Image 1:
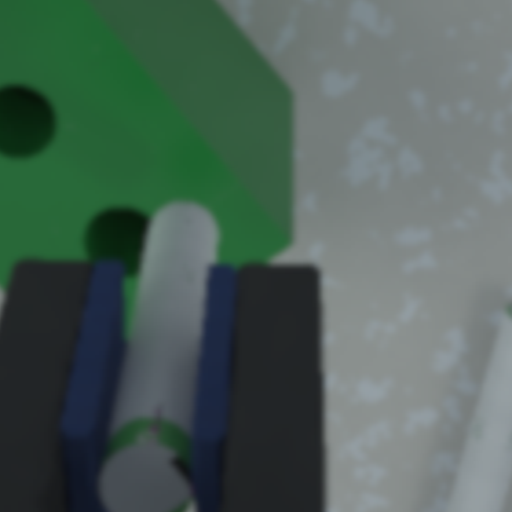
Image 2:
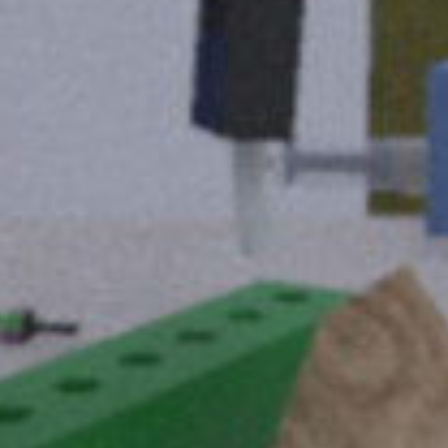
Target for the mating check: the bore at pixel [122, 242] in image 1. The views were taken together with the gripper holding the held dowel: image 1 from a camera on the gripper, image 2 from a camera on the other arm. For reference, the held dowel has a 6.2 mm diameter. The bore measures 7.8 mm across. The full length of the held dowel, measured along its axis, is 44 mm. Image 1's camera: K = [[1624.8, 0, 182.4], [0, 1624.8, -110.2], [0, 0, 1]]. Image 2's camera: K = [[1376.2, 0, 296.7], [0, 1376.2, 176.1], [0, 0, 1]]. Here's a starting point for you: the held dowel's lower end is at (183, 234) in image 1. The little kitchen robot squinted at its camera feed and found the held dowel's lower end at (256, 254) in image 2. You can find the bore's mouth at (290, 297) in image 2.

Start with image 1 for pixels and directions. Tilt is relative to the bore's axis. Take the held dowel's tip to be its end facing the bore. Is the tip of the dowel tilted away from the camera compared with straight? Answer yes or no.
yes
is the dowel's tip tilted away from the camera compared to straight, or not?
yes
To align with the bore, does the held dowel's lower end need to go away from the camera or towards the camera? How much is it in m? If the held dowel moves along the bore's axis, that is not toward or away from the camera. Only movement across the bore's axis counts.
Away, 0.0060 m
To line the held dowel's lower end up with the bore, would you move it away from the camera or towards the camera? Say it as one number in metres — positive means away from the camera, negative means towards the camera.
+0.0060
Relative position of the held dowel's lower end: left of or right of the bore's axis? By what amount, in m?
Right, 0.0055 m
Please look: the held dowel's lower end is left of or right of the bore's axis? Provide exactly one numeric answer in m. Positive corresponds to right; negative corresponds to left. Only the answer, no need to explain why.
+0.0055
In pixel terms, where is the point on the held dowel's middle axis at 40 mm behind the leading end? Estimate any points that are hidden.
(151, 457)
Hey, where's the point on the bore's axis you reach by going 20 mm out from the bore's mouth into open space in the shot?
(98, 350)
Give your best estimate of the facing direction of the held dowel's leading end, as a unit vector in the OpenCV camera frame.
[0.05, -0.17, 0.98]
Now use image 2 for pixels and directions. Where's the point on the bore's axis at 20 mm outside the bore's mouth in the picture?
(290, 197)
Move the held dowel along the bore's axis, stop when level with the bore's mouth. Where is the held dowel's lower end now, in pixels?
(256, 291)
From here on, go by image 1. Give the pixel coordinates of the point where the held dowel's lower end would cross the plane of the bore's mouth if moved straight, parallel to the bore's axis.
(188, 198)
